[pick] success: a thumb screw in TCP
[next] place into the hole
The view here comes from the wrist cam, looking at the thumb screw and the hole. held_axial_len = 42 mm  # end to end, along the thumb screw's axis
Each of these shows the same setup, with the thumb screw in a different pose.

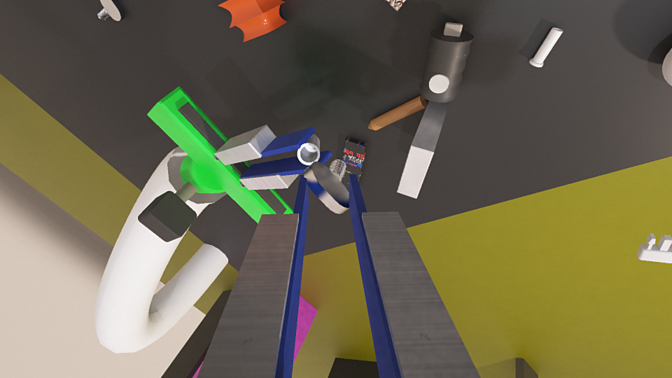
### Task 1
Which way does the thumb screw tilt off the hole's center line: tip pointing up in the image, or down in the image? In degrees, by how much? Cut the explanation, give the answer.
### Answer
up, 5°
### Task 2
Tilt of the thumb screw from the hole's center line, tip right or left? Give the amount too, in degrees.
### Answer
right, 13°
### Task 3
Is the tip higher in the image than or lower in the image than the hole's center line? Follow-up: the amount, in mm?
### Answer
lower, 7.4 mm
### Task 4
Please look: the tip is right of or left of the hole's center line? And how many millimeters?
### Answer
right, 18.2 mm
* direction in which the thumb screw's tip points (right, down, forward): [0.19, -0.42, 0.89]
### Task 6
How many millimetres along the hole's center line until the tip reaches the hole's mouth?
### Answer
Hard to tell from nearly end-on: about 0 to 13 mm. A side view would settle it.

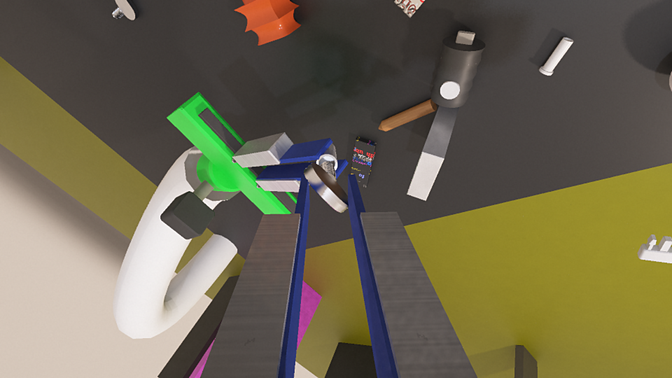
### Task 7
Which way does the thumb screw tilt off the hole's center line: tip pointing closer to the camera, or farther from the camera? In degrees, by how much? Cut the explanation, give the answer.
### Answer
0°
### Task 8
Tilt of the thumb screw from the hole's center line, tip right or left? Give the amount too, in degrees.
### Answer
0°
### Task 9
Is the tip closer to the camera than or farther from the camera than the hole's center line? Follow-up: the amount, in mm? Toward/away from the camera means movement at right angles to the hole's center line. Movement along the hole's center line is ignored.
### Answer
closer, 0.5 mm
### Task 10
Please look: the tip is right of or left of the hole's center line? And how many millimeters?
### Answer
0.0 mm
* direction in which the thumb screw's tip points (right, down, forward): [-0.03, -0.39, 0.92]
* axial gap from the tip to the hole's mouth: 10.0 mm

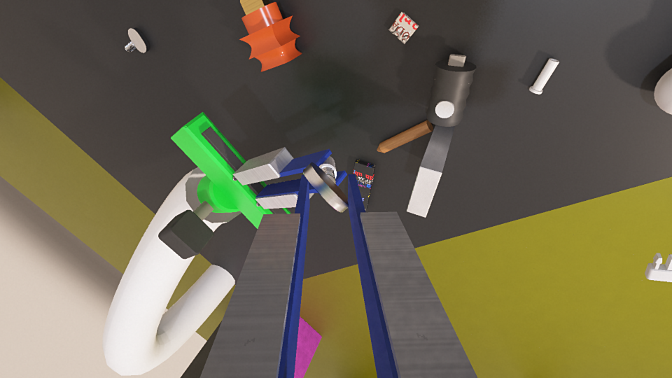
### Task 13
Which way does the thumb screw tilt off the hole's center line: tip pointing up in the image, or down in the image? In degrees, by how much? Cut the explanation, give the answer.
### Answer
0°
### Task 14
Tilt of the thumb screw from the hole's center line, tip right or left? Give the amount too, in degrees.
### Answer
right, 1°
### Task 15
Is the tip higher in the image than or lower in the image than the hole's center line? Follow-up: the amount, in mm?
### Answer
higher, 2.3 mm
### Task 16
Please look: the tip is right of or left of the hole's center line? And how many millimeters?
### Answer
right, 0.4 mm
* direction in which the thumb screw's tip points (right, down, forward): [-0.02, -0.28, 0.96]
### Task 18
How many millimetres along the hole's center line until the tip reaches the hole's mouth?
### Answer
Hard to tell from nearly end-on: about 0 to 21 mm. A side view would settle it.
